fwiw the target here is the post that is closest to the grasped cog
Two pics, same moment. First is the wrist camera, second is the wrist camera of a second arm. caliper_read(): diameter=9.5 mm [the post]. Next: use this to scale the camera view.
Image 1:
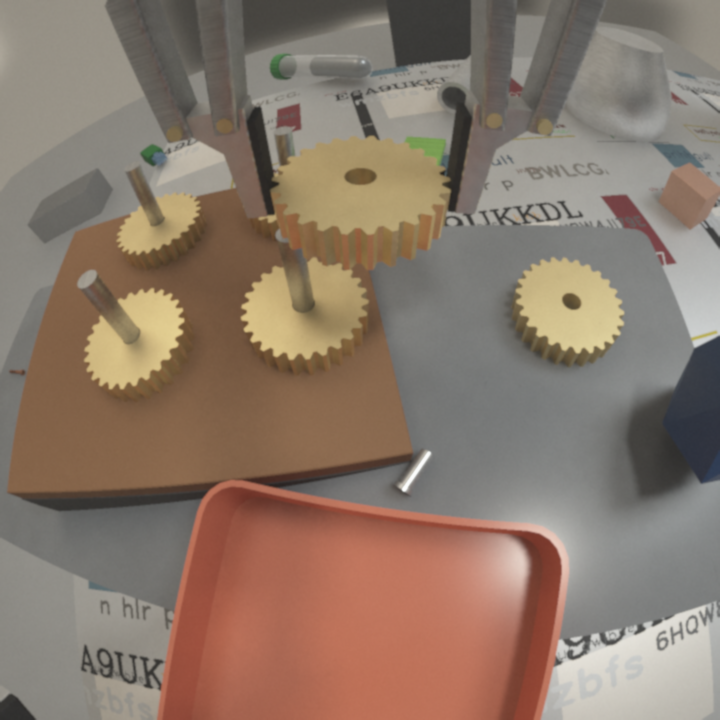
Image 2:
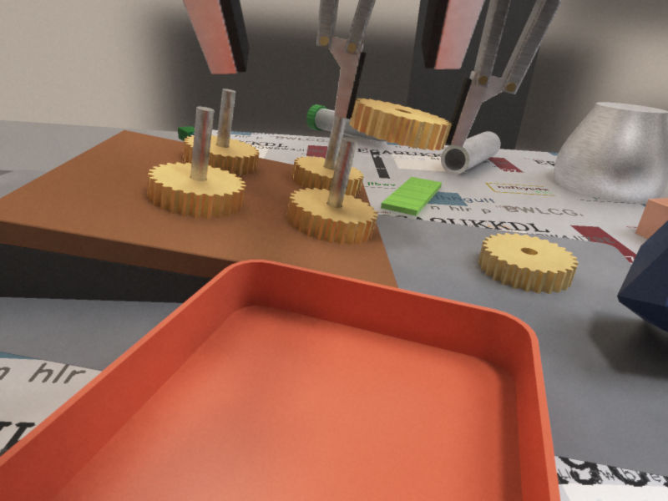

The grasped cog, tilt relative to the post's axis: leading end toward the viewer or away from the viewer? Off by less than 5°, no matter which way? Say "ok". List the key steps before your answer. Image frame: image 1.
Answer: Leading end at (361, 210)
10 mm back along its center line: (360, 185)
If it were straight, that would be at (360, 186)
The difference has a component of 0.1 px away from the viewer
At about 1.8 px/mm, that's 0.1 / 1.8 = 0.1 mm
Its back end leans asin(0.1 / 10) = 1° that way, so its leading end points toward the viewer
=> ok

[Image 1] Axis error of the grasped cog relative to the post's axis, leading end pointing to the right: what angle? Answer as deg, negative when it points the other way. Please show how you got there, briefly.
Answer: Leading end at (361, 210)
10 mm back along its center line: (360, 185)
If it were straight, that would be at (360, 186)
The difference has a component of 0.0 px to the right
At about 3.17 px/mm, that's 0.0 / 3.17 = 0.0 mm
Its back end leans asin(0.0 / 10) = 0° that way
=> 0

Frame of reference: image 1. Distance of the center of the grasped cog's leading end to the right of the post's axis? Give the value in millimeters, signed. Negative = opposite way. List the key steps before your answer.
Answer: Leading end at (361, 210), post at (288, 233)
Gap along the axis ≈ 9.0 mm
Pushed straight on, it lands at (361, 230)
Its miss has a component of 72.9 px to the right
Scale that way ≈ 2.87 px/mm
Offset = 72.9 / 2.87 = 25.4 mm
=> 25.4

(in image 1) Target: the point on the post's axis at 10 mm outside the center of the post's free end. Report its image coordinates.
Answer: (284, 211)

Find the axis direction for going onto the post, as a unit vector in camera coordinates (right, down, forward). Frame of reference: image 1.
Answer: [0.02, 0.50, 0.87]

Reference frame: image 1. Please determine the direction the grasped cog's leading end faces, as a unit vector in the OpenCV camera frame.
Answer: [0.02, 0.50, 0.87]

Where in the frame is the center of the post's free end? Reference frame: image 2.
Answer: (349, 140)

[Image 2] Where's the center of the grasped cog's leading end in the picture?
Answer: (396, 135)

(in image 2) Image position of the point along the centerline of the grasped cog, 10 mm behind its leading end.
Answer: (401, 117)

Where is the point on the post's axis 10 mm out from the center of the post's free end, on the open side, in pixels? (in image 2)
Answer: (353, 122)

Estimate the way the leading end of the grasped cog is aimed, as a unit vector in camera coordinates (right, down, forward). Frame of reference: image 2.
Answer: [-0.22, 0.88, 0.42]

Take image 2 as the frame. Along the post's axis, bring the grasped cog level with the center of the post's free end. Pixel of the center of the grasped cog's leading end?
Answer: (392, 150)
